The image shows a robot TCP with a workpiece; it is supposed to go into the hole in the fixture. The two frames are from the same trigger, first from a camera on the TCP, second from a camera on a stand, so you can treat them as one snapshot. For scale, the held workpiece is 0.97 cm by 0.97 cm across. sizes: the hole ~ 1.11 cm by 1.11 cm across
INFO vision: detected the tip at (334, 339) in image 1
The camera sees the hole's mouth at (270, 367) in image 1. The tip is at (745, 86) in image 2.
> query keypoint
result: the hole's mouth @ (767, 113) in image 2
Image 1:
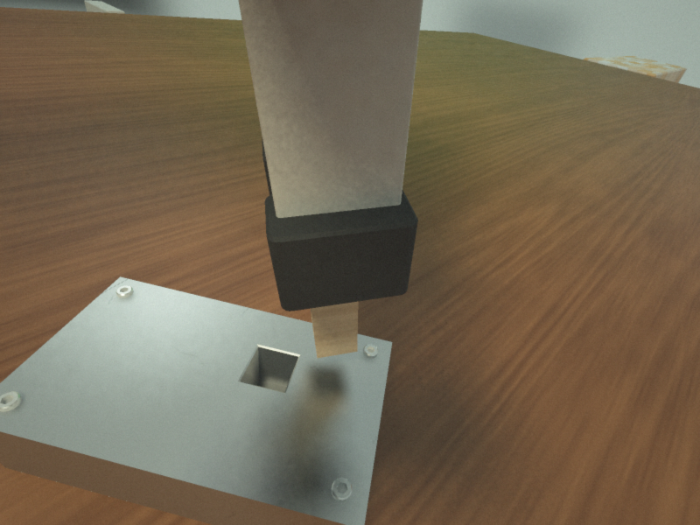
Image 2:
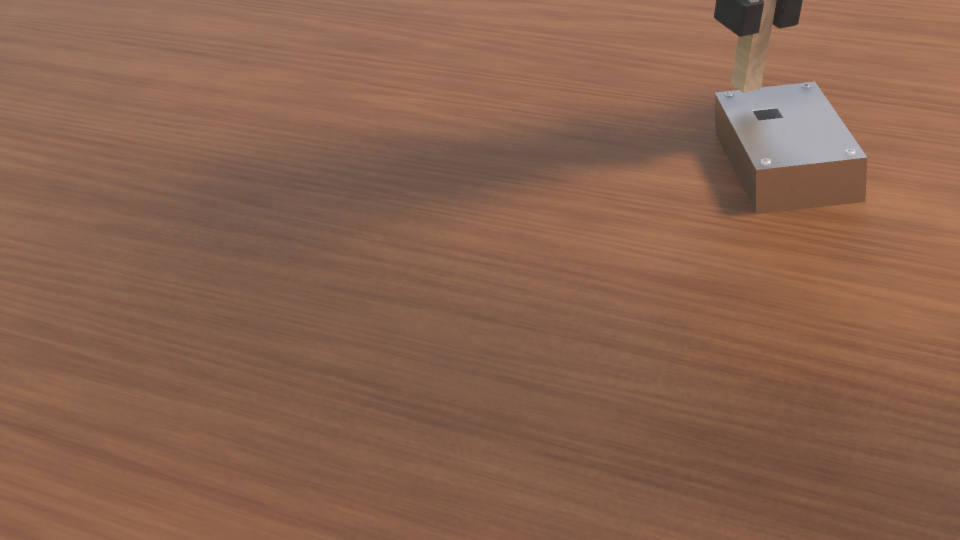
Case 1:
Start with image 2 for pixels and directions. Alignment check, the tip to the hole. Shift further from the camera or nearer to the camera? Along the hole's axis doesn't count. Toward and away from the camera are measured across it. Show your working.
Image 2: tip at (745, 86), hole at (767, 113)
Image 1: tip at (334, 339), hole at (270, 367)
Let g be the gap along the axis, d the offset away from image 2's camera, and s the offset to the right in image 2
s ≈ -9.9 mm
In image 2 it looks 12.2 mm out along the axis: 0.91 g + 0.41 d = 12.2
In image 1 it looks 15.5 mm across the axis (right is positive): 0.82 d - 0.57 s = 15.5
Solving: g = 8.0 mm, d = 12.0 mm
So: nearer
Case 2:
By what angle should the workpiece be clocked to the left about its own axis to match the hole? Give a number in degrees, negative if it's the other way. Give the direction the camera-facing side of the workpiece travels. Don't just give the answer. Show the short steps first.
Across its tip, its midline runs from (737, 88) to (753, 85)
Matched to the hole, that would run from (736, 86) to (755, 86)
So it's rolled about 23° to the right
So: 23
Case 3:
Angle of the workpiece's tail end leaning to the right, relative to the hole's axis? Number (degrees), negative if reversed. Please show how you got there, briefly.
Tip at (745, 86)
20 mm back along its center line: (752, 47)
If it were straight, that would be at (745, 45)
The difference has a component of 6.9 px to the right
At about 2.29 px/mm, that's 6.9 / 2.29 = 3.0 mm
Its tail end leans asin(3.0 / 20) = 9° that way, so its tip points to the left
So: 9
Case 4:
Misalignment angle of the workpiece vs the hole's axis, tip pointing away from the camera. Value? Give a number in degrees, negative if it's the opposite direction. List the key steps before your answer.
Tip at (745, 86)
20 mm back along its center line: (752, 47)
If it were straight, that would be at (745, 45)
The difference has a component of 1.2 px nearer to the camera
At about 0.86 px/mm, that's 1.2 / 0.86 = 1.4 mm
Its tail end leans asin(1.4 / 20) = 4° that way, so its tip points further from the camera
So: 4
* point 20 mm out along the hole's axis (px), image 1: (270, 311)
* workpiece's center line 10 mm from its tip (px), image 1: (332, 314)
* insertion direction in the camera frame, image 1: [-0.14, 0.77, 0.62]
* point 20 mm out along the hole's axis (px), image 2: (768, 72)
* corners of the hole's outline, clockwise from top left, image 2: (752, 110), (777, 107), (783, 117), (758, 120)
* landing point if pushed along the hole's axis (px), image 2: (745, 103)
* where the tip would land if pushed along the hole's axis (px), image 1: (331, 359)
